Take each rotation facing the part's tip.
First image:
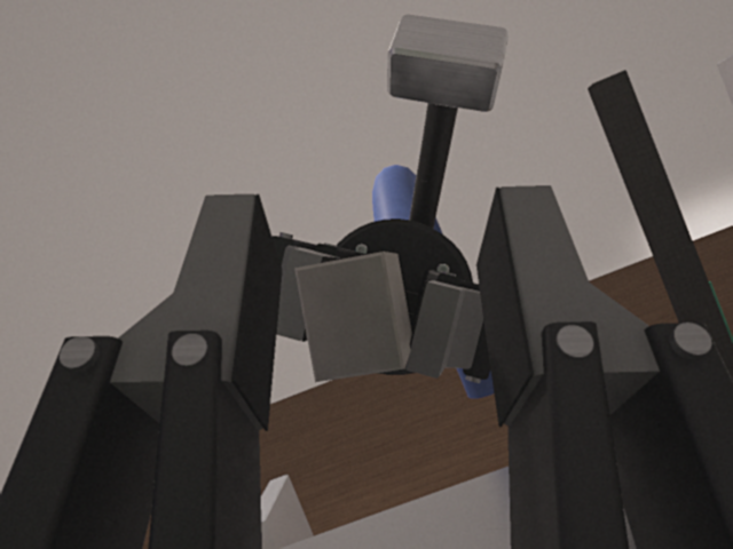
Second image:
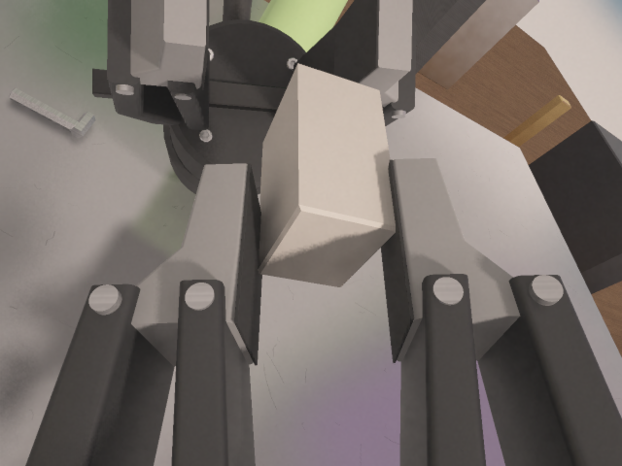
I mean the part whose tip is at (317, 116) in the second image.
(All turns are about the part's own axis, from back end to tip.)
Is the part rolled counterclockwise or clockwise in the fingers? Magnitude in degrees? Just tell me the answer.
Counterclockwise, 24 deg
